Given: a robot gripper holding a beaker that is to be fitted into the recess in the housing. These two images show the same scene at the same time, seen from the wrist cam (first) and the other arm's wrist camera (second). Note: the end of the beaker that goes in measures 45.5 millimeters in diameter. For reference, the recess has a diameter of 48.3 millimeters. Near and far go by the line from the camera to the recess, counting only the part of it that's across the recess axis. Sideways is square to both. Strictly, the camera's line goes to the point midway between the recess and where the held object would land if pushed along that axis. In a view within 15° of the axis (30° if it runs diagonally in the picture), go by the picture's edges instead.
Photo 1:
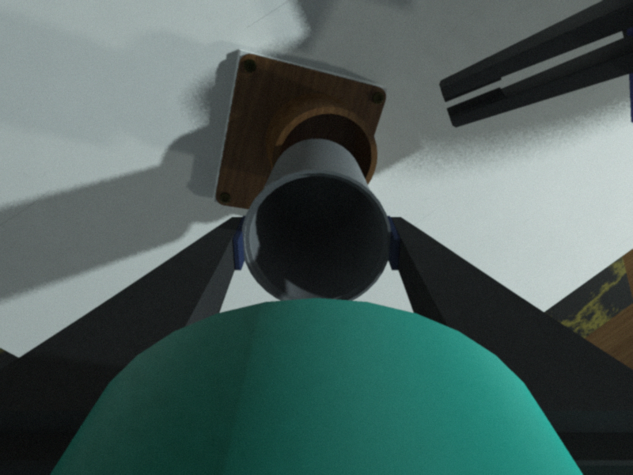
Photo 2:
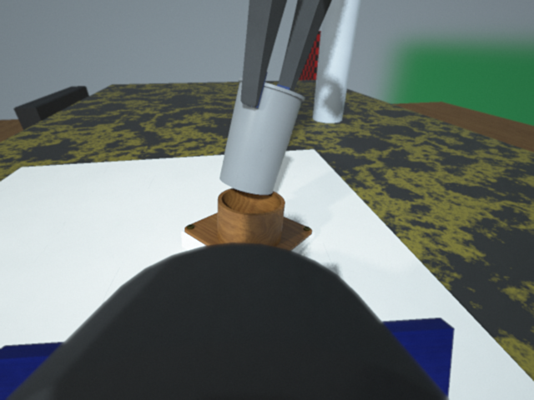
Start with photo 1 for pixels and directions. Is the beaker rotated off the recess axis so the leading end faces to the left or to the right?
right

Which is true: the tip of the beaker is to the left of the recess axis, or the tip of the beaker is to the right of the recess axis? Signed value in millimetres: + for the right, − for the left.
-9.9

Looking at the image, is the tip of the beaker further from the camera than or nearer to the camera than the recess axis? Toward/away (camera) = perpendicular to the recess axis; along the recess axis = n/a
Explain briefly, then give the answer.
Photo 1: leading end at (316, 184), recess at (325, 161)
Photo 2: leading end at (246, 184), recess at (251, 199)
Let g be the gap along the axis, d the offset away from photo 1's camera, and s the offset to the right in photo 1
s ≈ -9.9 mm
In photo 1 it looks 6.9 mm out along the axis: 0.39 g + 0.92 d + 0.05 s = 6.9
In photo 2 it looks 12.2 mm out along the axis: 0.9 g - 0.03 d - 0.43 s = 12.2
Solving: g = 9.0 mm, d = 4.2 mm
Answer: further

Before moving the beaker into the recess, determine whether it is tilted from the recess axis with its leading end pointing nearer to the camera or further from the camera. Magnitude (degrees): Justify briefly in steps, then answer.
Leading end at (316, 184)
50 mm back along its center line: (316, 218)
If it were straight, that would be at (340, 231)
The difference has a component of 22.1 px nearer to the camera
At about 2.18 px/mm, that's 22.1 / 2.18 = 10.1 mm
Its tail end leans asin(10.1 / 50) = 12° that way, so its leading end points further from the camera
Answer: further, 12°
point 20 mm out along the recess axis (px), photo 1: (335, 175)
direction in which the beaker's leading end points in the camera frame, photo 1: [0.00, -0.37, 0.93]
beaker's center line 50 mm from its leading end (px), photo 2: (262, 123)
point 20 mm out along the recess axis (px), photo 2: (253, 176)
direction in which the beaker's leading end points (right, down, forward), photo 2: [-0.27, 0.92, 0.29]
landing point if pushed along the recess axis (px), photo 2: (246, 194)
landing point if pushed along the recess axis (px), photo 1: (313, 178)

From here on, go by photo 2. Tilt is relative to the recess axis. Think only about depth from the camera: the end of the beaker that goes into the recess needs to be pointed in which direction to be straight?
Away from the camera

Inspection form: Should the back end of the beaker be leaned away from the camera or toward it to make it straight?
The back end should be leaned 7° toward the camera.

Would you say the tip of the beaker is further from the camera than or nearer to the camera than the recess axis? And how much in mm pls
further, 9.6 mm

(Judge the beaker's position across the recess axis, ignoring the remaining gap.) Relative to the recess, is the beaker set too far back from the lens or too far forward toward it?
Too far back from the lens, 9.6 mm.
